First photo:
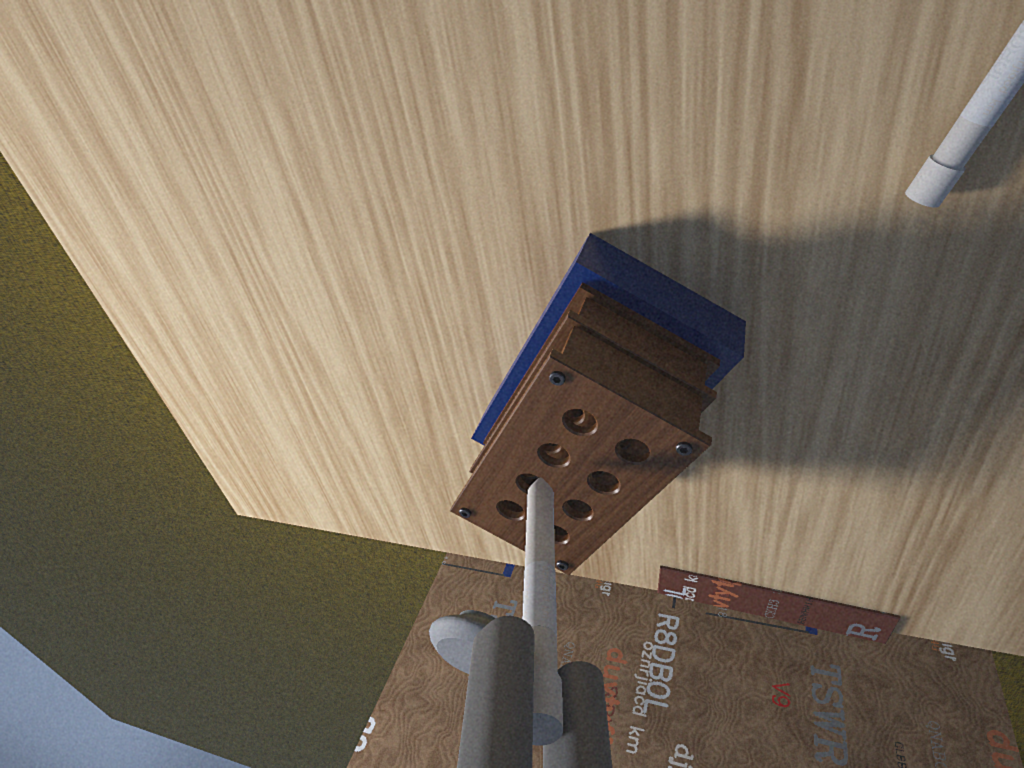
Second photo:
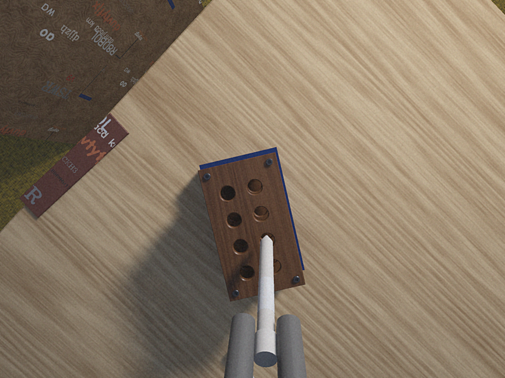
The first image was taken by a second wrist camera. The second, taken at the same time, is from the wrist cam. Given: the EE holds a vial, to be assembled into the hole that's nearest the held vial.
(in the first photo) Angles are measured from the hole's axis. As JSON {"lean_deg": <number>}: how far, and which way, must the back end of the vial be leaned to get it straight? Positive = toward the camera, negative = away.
{"lean_deg": -18.4}
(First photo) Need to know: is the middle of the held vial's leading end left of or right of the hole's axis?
Left
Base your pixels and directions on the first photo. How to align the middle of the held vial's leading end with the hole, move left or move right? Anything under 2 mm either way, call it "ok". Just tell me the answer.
ok
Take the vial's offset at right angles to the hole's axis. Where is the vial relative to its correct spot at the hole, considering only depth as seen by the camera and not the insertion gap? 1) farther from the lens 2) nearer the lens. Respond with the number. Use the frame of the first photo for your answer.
1
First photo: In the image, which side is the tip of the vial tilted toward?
Left
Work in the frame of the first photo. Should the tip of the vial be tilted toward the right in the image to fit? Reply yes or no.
yes
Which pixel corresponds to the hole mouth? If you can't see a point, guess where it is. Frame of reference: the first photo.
(553,455)
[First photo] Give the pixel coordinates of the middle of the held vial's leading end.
(540,480)
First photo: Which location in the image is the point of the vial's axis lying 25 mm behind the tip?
(540,529)
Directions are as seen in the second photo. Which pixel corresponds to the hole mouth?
(267,240)
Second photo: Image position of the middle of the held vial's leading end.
(266,236)
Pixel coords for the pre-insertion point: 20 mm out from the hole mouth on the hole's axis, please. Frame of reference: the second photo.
(268,248)
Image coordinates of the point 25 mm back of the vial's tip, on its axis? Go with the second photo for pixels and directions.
(266,260)
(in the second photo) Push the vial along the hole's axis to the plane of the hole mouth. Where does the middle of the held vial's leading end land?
(266,234)
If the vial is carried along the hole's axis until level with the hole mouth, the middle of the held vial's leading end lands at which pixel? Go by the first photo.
(547,462)
